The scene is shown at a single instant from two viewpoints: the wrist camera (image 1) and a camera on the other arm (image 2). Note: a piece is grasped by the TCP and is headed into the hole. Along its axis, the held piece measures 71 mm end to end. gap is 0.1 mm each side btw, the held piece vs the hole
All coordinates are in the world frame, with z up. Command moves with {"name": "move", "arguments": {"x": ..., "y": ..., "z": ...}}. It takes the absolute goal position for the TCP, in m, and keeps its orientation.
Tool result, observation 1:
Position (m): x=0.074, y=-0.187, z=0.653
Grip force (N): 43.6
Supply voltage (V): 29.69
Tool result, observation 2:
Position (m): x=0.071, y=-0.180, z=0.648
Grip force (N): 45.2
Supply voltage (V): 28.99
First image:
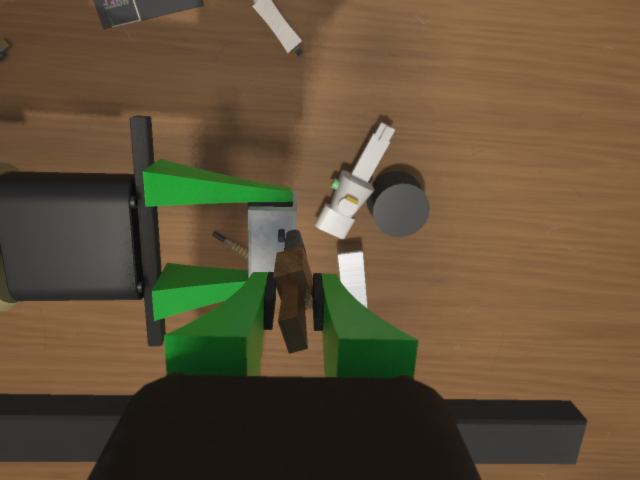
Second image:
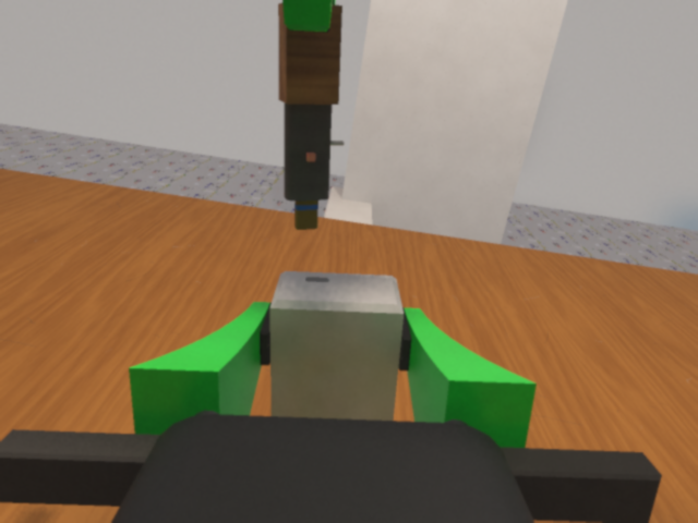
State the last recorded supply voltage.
28.99 V
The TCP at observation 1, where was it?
x=0.074, y=-0.187, z=0.653
